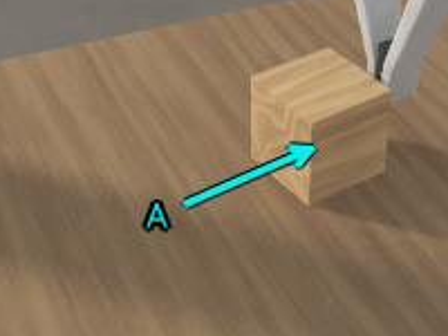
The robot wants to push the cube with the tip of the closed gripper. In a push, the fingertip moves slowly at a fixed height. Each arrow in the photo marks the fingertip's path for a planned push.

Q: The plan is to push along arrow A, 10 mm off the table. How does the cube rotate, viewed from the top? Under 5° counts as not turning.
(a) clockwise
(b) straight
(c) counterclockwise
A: b
